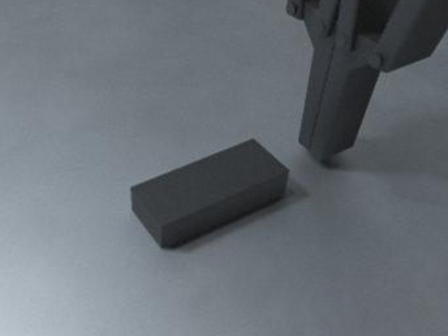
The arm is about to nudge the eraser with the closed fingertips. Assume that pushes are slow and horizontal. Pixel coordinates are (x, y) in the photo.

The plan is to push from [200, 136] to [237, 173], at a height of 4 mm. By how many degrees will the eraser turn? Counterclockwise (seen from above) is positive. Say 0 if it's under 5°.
-23
